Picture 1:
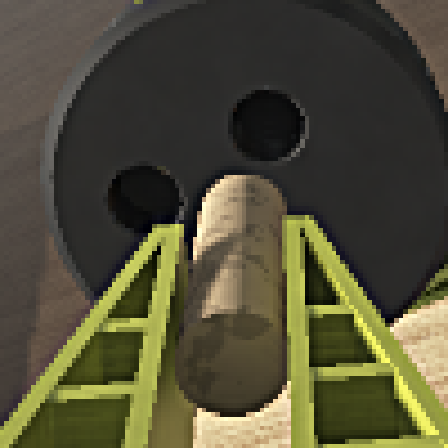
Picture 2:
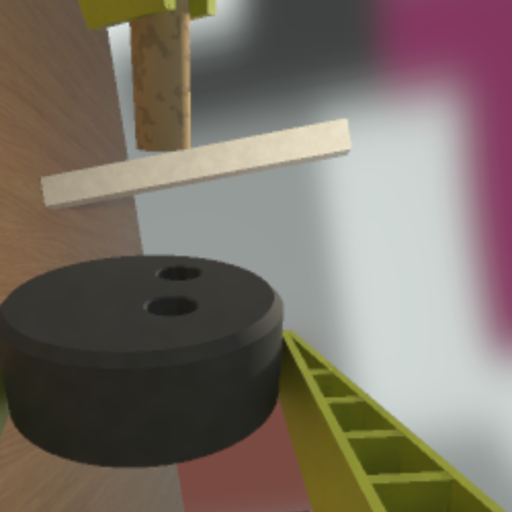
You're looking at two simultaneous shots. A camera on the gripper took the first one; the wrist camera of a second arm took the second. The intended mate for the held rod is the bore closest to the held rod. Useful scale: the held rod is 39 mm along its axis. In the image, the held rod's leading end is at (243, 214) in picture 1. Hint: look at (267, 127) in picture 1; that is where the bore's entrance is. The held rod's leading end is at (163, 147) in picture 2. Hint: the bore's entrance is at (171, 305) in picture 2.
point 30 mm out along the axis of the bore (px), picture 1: (258, 199)
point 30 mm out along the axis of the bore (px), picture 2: (166, 145)
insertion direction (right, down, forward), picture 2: [0.01, 0.92, 0.39]
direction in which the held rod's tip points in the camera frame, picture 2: [0.01, 0.90, 0.43]
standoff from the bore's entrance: 29.4 mm
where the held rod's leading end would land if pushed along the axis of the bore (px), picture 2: (168, 300)
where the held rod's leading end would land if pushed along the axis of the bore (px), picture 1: (255, 141)
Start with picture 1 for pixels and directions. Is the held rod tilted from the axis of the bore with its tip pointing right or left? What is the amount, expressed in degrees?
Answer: left, 2°
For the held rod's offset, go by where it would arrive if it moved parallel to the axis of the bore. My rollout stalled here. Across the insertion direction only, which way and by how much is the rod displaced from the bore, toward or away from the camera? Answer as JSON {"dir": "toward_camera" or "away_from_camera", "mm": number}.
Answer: {"dir": "away_from_camera", "mm": 2.2}
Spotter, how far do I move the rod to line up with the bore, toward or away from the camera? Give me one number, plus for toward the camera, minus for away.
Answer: +2.2 mm
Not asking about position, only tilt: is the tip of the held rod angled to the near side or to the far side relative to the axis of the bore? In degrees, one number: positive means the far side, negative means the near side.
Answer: +2
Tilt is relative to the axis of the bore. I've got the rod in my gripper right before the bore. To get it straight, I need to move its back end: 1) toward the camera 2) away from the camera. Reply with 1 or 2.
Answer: 2
